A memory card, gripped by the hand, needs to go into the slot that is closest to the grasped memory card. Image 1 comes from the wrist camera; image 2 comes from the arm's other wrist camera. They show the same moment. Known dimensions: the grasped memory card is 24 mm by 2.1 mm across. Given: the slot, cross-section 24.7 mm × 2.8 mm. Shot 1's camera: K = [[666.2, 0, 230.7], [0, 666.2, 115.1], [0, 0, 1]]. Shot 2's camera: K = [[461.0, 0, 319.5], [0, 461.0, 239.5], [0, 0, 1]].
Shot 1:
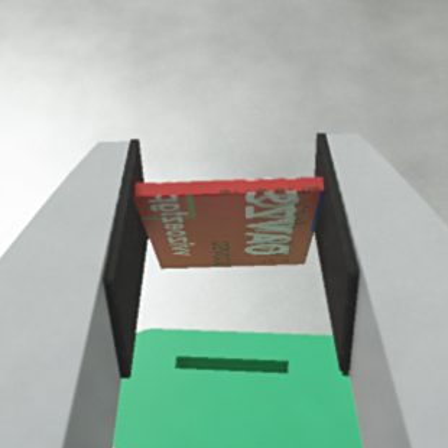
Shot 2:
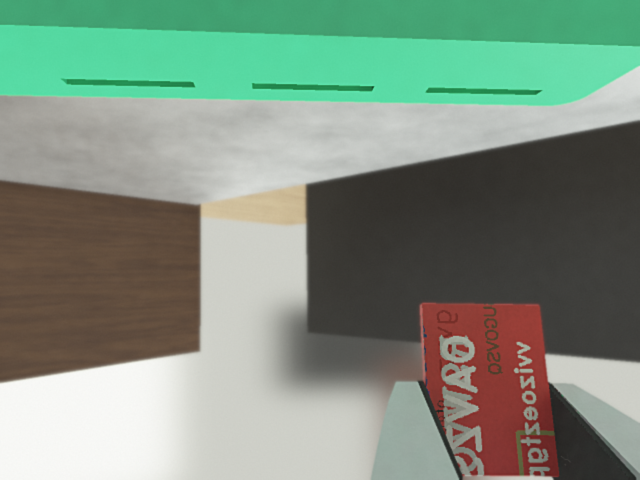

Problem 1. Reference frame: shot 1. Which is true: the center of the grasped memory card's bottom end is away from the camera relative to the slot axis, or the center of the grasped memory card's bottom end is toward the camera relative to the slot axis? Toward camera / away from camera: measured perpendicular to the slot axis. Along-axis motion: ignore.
away
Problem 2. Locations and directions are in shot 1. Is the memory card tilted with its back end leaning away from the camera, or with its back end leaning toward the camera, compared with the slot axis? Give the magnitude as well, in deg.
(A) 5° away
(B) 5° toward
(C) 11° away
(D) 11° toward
D
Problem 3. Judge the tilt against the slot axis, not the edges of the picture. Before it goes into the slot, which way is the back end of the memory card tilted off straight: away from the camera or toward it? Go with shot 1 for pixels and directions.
The back end is tilted 11° toward the camera.
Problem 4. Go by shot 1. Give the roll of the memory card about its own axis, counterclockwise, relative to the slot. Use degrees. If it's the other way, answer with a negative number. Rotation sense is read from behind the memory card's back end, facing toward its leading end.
5
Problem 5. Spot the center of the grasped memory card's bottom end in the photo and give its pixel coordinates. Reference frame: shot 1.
(232, 261)
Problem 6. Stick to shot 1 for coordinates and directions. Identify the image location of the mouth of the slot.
(231, 364)
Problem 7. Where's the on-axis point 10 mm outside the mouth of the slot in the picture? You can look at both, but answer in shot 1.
(229, 347)
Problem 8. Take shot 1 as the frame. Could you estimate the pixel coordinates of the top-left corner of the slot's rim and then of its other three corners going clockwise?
(176, 355), (288, 360), (288, 373), (174, 368)
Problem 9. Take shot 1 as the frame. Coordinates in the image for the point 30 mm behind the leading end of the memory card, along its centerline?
(229, 192)
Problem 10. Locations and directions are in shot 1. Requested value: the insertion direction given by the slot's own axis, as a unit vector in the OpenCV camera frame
[0.05, 0.64, 0.77]
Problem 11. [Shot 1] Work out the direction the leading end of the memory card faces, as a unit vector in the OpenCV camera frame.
[0.01, 0.48, 0.88]
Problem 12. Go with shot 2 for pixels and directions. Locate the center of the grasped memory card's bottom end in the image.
(479, 304)
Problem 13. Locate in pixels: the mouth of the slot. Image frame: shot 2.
(483, 91)
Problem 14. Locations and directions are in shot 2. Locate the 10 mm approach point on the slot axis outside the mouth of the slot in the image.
(485, 137)
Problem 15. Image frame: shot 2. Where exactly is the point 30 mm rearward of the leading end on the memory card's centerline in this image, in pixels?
(491, 463)
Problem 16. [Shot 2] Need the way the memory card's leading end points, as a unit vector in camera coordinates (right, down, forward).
[0.01, -0.96, 0.27]
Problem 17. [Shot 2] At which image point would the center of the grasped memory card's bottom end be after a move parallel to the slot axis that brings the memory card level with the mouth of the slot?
(470, 94)
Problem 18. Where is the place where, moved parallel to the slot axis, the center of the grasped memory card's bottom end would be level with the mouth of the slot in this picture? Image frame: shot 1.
(242, 357)
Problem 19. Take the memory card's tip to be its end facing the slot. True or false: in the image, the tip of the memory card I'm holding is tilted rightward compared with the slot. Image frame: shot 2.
False
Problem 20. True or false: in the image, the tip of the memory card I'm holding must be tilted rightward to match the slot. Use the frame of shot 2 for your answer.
True
